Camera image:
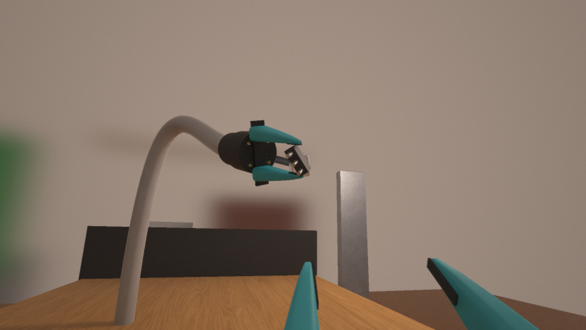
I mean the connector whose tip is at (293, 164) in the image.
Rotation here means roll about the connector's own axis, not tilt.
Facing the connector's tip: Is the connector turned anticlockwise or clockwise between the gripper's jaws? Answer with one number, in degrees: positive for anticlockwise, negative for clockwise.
28.8
